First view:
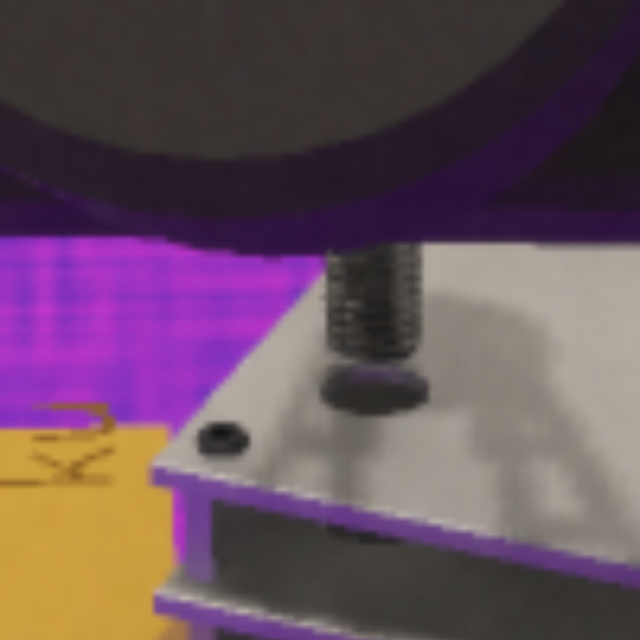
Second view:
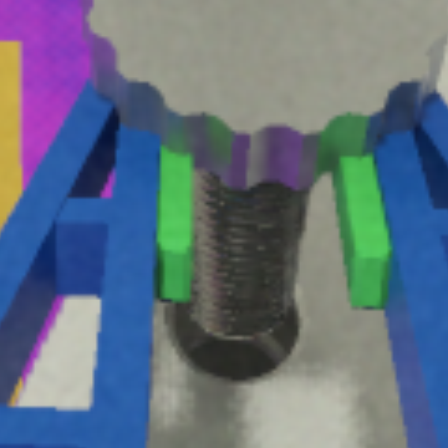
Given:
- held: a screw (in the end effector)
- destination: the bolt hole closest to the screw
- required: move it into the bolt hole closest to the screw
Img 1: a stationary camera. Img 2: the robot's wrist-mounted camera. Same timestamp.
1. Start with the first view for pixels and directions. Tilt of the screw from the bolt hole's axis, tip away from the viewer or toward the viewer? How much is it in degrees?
0°

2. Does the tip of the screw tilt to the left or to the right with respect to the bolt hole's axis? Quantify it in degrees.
0°
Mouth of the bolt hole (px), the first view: [375, 384]
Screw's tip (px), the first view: [373, 346]
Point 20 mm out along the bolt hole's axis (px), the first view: [374, 209]
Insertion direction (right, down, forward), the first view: [-0.03, 0.85, 0.53]
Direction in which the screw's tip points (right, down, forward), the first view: [-0.03, 0.85, 0.53]
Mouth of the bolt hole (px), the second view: [236, 315]
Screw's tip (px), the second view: [236, 289]
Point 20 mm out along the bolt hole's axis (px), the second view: [247, 207]
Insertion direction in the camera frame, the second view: [0.02, 0.62, 0.79]
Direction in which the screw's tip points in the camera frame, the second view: [0.02, 0.62, 0.79]
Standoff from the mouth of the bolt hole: 4.1 mm
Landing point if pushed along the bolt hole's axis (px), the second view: [234, 309]
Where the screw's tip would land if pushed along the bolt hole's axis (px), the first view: [374, 382]
